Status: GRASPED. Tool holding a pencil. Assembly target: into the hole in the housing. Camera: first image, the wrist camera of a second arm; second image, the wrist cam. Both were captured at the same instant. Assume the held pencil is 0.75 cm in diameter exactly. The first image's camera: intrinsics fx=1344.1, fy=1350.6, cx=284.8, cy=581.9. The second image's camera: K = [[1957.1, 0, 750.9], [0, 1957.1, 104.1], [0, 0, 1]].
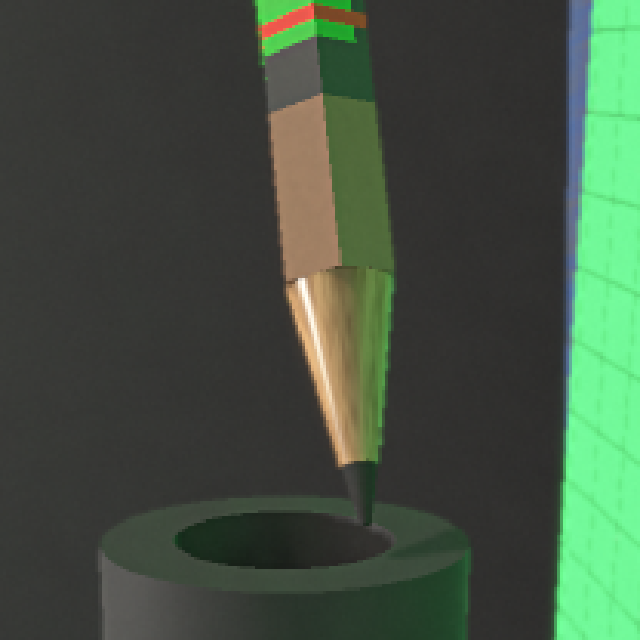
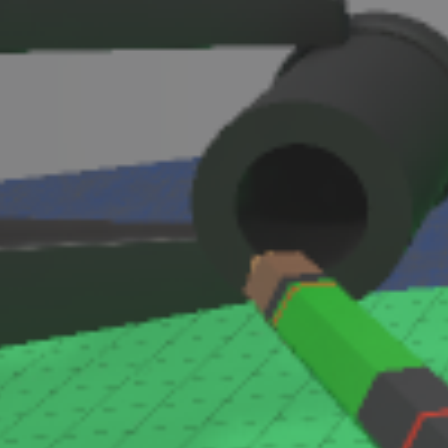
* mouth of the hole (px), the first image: (284, 538)
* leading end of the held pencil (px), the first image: (365, 524)
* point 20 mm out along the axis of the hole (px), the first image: (283, 209)
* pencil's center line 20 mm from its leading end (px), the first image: (331, 205)
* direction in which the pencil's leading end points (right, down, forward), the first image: [0.10, 0.99, -0.13]
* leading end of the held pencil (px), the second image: (255, 258)
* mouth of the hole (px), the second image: (301, 208)
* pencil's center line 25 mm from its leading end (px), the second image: (303, 307)
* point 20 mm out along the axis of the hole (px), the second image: (253, 266)
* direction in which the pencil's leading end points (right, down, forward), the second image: [-0.41, -0.11, 0.91]
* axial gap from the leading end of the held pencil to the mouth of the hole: 2.0 mm
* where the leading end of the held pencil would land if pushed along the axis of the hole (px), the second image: (259, 252)
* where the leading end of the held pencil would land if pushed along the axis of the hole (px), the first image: (365, 557)

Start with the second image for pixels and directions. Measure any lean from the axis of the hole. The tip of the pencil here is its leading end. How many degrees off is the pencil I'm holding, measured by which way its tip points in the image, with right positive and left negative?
-24°

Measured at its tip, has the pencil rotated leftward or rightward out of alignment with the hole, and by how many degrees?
Leftward, 24°

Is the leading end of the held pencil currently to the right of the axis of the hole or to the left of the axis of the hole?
left

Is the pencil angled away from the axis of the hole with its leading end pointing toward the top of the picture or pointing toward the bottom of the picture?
down

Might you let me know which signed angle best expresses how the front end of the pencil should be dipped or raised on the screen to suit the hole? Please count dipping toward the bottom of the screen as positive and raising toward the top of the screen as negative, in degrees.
-5°

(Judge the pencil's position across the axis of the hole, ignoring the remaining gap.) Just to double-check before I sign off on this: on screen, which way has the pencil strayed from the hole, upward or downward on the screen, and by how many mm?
Downward, 4.8 mm
